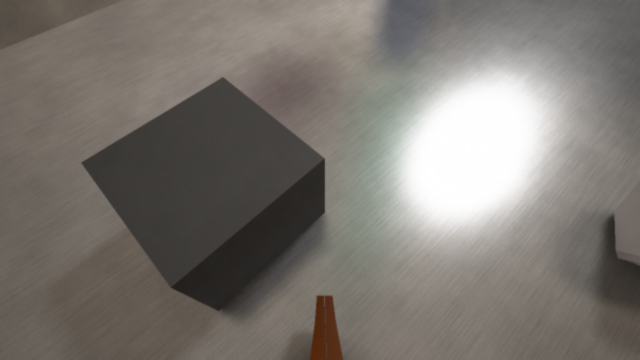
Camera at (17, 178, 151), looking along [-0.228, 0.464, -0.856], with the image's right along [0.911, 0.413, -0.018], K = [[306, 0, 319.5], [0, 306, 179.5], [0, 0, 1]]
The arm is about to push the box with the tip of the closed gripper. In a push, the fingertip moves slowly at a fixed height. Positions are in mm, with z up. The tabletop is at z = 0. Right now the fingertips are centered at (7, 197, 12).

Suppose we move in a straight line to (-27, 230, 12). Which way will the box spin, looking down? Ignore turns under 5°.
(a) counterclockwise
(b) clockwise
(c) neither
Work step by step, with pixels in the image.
The push goes from (324, 305) to (289, 210).
In the image, it goes mostly up.
The center of mass is at (220, 191). Projected to the push's height, it's at (228, 203).
The push's line passes right of the center of mass.
Pushing up, right of the center of mass, turns it counterclockwise.
Answer: a

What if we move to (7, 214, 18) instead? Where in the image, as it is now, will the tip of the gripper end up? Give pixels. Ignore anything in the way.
(340, 265)
